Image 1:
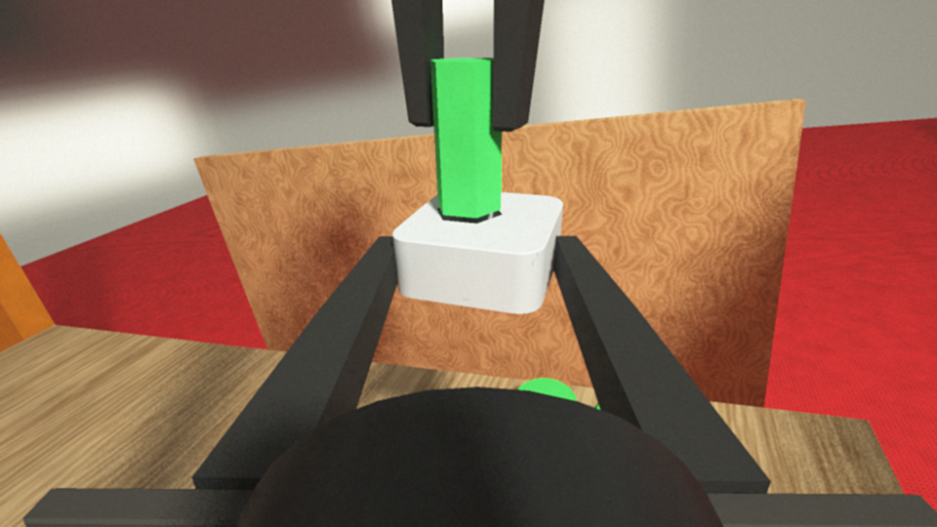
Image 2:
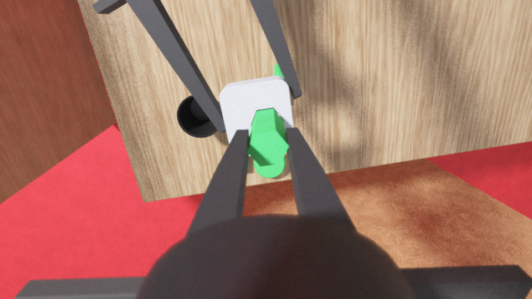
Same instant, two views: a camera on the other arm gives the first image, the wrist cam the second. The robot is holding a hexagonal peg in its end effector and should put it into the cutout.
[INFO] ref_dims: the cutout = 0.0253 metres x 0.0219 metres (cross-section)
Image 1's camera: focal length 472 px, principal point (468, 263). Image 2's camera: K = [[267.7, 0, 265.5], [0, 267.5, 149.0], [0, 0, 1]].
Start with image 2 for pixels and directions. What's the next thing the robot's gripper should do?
It's lined up and straight, so push it straight in.

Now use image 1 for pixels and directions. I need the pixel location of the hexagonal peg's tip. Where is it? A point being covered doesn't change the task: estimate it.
(468, 206)

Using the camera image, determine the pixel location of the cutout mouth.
(469, 211)

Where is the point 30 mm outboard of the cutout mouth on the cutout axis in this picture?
(467, 127)

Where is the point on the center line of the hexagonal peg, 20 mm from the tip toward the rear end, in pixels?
(467, 151)

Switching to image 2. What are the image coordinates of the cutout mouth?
(267, 122)

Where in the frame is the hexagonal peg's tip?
(267, 123)

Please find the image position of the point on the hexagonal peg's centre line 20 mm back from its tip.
(267, 132)

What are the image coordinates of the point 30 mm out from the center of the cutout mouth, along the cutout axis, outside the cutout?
(267, 136)

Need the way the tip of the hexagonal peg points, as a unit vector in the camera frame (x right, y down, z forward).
[0.00, -0.39, 0.92]

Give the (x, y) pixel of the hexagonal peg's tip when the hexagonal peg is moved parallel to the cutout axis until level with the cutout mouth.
(267, 122)

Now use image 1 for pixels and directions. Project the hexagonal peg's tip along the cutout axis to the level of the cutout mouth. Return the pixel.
(469, 211)
